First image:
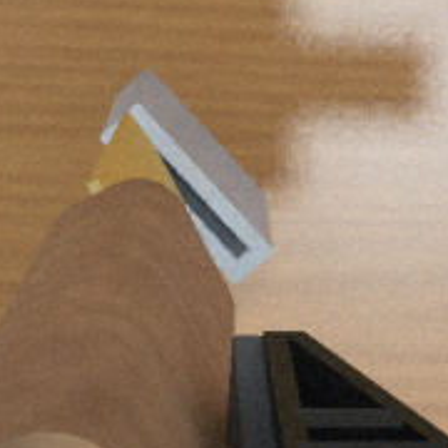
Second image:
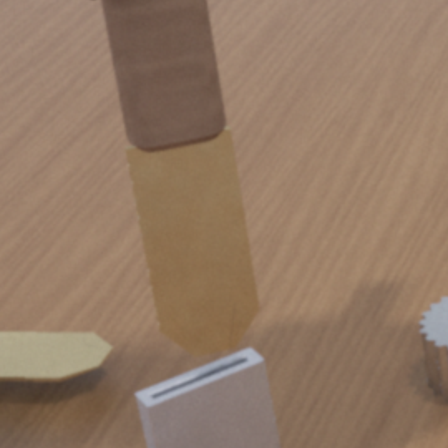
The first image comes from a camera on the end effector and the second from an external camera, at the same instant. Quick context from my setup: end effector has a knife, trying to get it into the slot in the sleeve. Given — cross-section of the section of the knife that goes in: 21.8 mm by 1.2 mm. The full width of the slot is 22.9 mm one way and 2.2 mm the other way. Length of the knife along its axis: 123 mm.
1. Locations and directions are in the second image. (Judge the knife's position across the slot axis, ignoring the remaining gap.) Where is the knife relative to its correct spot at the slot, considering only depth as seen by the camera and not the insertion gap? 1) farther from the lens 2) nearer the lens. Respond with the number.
1
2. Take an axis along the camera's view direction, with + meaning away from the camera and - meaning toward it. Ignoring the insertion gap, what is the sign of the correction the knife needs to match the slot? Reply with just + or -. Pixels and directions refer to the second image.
-
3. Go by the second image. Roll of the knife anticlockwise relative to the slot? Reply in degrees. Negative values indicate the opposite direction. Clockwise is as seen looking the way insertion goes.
-15
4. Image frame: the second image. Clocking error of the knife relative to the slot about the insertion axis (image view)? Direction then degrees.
CW 15 deg
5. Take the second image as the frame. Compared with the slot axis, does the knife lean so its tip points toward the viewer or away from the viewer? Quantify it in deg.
1 degree toward
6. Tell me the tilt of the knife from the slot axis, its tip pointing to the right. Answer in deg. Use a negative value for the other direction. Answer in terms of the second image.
-1
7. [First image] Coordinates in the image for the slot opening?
(187, 194)
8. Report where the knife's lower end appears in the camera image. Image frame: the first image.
(168, 176)
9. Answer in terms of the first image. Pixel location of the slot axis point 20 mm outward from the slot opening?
(184, 231)
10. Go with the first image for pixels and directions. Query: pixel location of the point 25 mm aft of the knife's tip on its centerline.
(157, 218)
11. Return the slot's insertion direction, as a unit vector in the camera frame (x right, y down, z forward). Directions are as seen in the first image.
[0.07, -0.18, 0.98]
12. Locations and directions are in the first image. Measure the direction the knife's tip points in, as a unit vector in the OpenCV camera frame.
[0.10, -0.17, 0.98]
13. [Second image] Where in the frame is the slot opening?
(200, 376)
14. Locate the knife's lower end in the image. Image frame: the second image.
(215, 351)
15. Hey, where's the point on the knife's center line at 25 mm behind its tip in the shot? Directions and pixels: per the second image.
(197, 249)
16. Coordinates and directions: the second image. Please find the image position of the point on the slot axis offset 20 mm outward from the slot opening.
(183, 296)
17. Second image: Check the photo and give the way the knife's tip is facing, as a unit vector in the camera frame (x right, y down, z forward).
[0.09, 0.91, 0.40]
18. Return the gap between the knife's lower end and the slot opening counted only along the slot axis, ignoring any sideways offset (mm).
4.7
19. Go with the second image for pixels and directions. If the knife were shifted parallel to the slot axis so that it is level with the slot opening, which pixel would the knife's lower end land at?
(219, 370)
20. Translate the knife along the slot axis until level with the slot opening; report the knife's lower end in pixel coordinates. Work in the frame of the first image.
(169, 168)
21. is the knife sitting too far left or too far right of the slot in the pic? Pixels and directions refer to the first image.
too far left
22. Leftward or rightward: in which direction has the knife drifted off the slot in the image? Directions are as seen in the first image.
Leftward
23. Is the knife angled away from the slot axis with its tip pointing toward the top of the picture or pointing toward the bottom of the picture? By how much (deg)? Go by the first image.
1 degree down
